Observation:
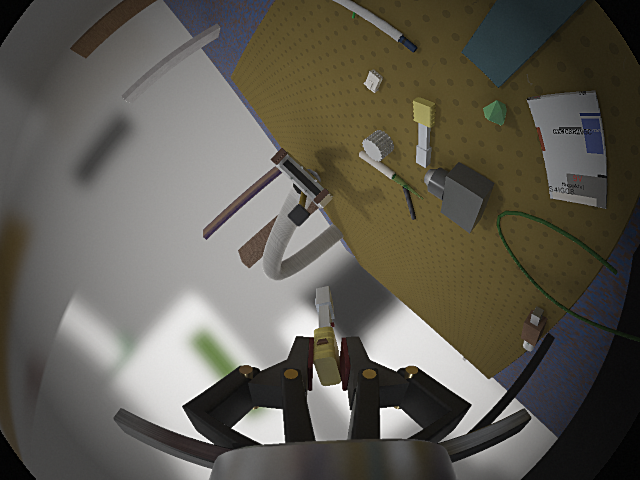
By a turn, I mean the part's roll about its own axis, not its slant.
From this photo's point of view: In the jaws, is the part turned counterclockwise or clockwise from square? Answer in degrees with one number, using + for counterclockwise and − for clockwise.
14.6
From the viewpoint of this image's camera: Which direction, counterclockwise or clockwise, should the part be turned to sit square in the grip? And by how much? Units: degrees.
clockwise, 14.6°
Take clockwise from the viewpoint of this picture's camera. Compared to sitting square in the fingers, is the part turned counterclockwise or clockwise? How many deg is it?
counterclockwise, 14.6°
